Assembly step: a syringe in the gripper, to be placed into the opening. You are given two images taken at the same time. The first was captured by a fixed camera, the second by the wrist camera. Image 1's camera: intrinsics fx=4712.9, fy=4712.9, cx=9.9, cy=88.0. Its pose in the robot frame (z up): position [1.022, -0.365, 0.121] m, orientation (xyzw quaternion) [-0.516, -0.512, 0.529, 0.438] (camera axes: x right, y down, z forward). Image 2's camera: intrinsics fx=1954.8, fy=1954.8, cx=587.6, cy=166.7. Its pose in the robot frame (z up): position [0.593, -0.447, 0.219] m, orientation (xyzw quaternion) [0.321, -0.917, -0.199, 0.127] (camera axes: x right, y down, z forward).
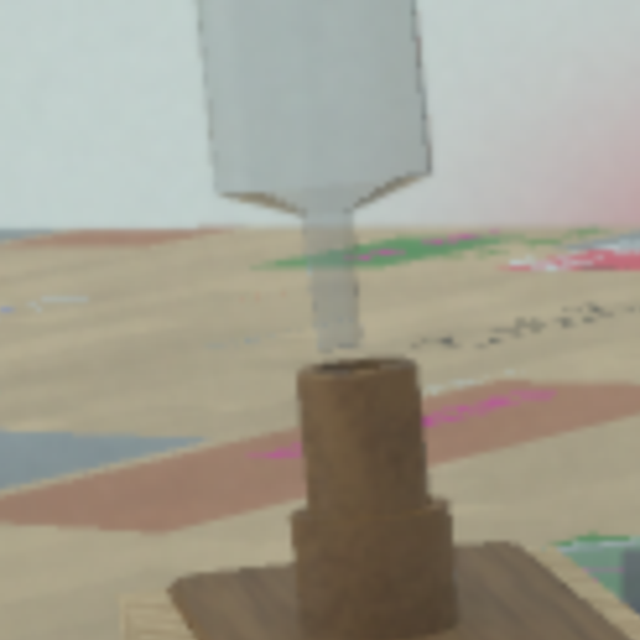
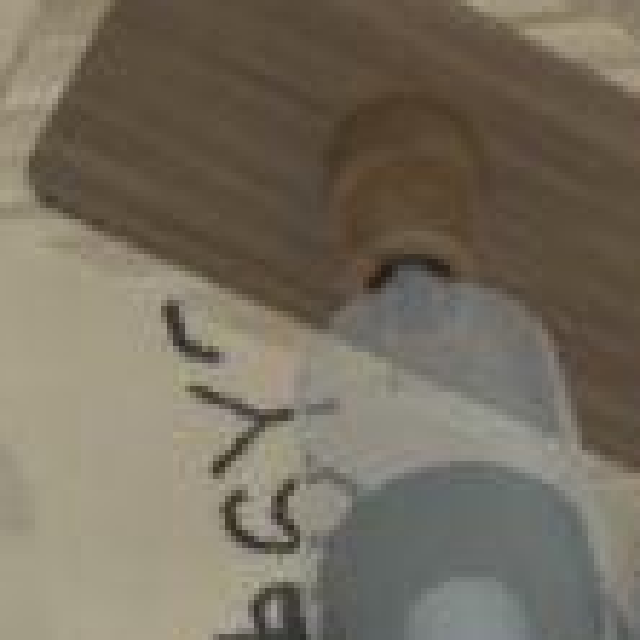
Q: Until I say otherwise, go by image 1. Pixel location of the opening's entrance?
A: (356, 365)
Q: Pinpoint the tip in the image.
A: (340, 348)
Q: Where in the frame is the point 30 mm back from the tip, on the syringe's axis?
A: (311, 60)
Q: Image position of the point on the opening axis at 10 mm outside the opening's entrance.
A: (347, 270)
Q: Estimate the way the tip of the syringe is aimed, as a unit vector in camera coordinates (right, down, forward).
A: [0.10, 1.00, -0.01]
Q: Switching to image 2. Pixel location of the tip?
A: (411, 287)
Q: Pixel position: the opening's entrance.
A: (412, 294)
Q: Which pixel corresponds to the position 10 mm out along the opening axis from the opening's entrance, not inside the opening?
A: (415, 351)
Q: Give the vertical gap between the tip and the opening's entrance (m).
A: 0.0021 m
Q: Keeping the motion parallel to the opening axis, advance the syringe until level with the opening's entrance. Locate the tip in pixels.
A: (411, 276)
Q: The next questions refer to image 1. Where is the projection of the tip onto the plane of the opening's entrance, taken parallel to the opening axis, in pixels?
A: (342, 368)
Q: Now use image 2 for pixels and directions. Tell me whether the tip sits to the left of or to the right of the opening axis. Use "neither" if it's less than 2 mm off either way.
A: neither
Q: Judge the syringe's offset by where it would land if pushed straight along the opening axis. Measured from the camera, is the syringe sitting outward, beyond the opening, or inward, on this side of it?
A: Inward
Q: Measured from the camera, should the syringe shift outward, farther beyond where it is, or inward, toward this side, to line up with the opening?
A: Outward
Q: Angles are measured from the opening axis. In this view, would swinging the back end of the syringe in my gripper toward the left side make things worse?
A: No
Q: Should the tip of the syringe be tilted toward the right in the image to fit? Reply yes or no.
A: yes
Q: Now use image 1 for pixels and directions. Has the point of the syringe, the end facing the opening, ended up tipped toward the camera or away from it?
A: Toward the camera
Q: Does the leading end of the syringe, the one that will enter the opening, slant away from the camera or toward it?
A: toward
